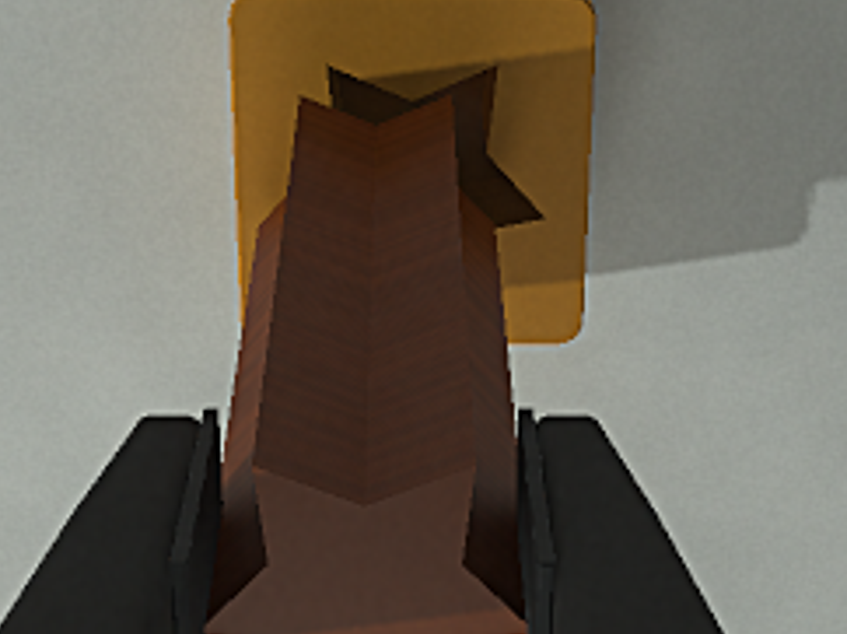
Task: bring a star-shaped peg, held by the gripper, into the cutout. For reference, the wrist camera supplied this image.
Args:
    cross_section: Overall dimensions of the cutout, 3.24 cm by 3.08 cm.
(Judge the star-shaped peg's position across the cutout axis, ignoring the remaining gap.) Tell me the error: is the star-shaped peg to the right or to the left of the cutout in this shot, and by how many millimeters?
To the left, 4.2 millimeters
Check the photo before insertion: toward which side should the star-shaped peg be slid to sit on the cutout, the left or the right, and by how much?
The right, 4.2 mm
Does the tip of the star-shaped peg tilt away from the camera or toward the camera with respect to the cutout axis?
toward
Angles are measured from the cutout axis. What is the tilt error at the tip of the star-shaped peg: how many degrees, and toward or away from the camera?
5° toward the camera
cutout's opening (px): (412, 177)
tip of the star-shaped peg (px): (376, 190)
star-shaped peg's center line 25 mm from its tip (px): (373, 287)
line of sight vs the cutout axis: 19°
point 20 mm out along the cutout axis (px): (412, 236)
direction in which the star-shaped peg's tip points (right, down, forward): [0.00, -0.49, 0.87]
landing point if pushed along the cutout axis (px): (376, 186)
